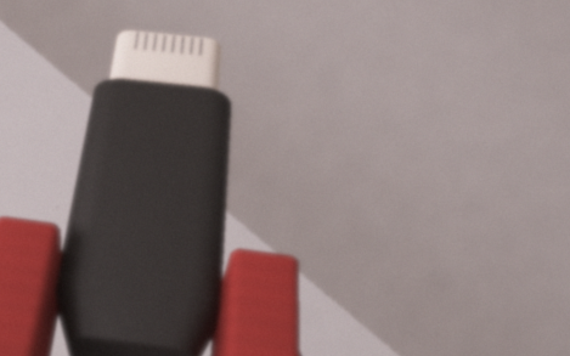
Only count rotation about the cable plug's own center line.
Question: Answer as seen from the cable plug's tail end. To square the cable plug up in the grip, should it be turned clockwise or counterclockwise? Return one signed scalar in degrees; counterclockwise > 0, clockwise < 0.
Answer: -2
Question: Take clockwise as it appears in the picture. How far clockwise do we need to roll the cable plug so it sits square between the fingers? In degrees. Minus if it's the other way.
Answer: +2
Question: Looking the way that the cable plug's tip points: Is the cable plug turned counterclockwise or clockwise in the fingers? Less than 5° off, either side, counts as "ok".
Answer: ok
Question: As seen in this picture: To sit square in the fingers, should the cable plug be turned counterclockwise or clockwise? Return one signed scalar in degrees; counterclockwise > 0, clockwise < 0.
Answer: -2
